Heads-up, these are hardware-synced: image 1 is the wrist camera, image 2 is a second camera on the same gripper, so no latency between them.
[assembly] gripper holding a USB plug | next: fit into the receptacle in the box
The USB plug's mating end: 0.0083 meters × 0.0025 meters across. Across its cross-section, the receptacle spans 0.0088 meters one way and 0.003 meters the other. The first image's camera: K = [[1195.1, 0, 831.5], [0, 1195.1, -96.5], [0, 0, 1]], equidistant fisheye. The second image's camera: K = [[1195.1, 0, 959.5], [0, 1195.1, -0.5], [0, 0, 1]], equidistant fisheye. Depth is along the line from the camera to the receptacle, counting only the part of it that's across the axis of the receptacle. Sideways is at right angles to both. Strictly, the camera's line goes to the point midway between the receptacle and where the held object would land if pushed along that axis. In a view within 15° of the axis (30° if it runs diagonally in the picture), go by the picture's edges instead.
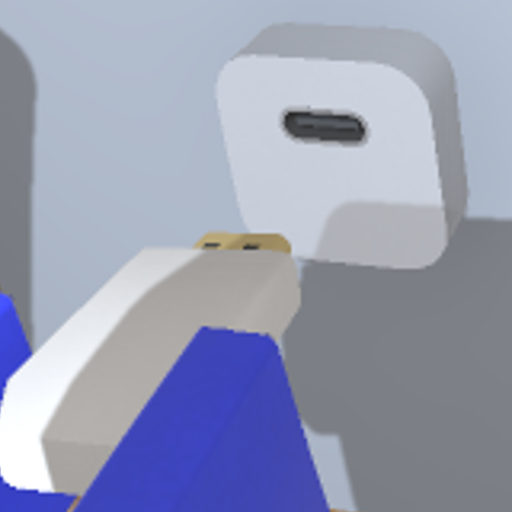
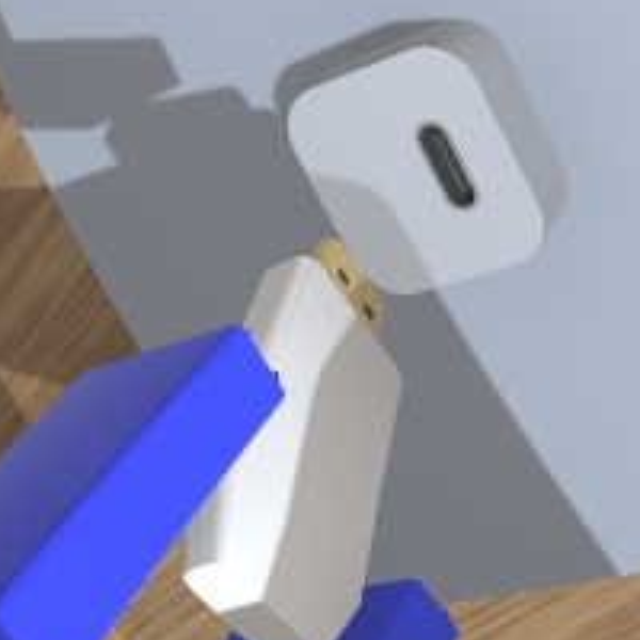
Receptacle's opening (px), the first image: (323, 127)
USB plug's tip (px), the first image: (246, 246)
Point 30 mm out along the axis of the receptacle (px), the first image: (186, 304)
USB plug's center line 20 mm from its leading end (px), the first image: (161, 348)
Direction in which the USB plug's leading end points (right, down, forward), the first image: [-0.15, -0.09, 0.98]
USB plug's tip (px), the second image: (351, 276)
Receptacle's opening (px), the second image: (446, 166)
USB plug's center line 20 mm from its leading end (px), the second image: (301, 438)
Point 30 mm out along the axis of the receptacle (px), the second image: (301, 334)
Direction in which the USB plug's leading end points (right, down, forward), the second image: [-0.25, -0.35, 0.90]
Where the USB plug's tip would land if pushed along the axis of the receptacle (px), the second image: (441, 173)
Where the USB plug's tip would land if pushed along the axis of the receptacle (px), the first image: (329, 136)
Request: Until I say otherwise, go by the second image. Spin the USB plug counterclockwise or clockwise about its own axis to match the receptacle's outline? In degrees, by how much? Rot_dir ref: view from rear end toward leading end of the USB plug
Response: 1 deg clockwise
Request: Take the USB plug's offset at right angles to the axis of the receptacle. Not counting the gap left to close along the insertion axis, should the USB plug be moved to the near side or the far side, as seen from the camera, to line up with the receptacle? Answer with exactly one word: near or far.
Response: near
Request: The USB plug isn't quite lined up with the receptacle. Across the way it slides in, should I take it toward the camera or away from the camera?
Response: toward
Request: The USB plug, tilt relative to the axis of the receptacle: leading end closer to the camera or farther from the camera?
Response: Farther
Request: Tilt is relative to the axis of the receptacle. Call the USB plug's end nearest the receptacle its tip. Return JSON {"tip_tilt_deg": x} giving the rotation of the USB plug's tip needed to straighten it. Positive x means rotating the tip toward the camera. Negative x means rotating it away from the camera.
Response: {"tip_tilt_deg": 8}
